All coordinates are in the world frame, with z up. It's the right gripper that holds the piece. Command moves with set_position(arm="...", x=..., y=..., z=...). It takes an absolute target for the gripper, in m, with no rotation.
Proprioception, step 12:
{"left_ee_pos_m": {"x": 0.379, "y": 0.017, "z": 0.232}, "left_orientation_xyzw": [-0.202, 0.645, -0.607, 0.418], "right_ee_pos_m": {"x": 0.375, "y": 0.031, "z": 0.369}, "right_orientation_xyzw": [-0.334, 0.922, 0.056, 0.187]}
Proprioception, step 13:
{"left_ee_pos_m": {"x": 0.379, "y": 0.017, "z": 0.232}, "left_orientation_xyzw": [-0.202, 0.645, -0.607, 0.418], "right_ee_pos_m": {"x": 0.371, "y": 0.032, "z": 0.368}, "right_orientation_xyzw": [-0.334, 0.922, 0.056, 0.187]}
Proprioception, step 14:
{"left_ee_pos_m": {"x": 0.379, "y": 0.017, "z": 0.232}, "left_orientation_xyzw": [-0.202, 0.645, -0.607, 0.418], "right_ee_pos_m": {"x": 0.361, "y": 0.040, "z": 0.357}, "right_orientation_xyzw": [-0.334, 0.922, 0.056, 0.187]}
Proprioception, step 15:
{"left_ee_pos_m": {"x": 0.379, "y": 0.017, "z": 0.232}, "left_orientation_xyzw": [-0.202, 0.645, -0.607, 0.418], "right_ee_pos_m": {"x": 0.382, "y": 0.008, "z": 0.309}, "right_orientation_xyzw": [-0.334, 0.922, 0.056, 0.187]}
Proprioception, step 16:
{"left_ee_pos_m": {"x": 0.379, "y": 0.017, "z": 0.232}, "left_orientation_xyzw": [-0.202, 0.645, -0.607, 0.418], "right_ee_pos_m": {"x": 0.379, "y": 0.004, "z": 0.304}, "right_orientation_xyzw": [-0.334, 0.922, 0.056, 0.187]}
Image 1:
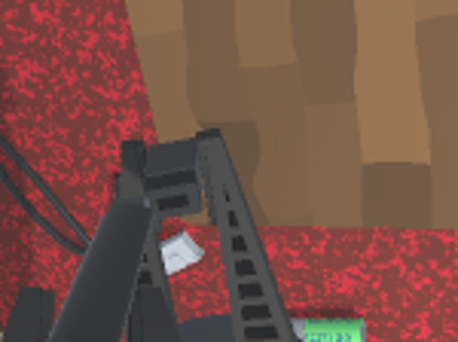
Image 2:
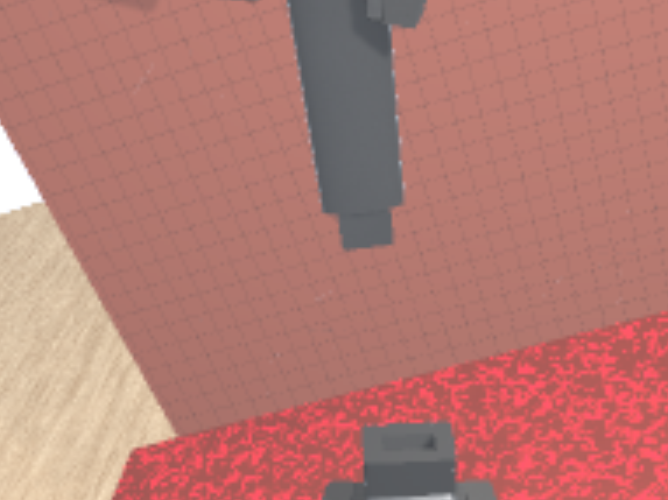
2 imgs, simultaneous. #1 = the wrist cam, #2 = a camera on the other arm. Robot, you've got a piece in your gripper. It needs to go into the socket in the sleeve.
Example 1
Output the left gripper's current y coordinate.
0.017
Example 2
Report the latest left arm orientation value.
[-0.202, 0.645, -0.607, 0.418]
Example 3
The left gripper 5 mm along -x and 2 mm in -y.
set_position(arm="left", x=0.374, y=0.015, z=0.232)
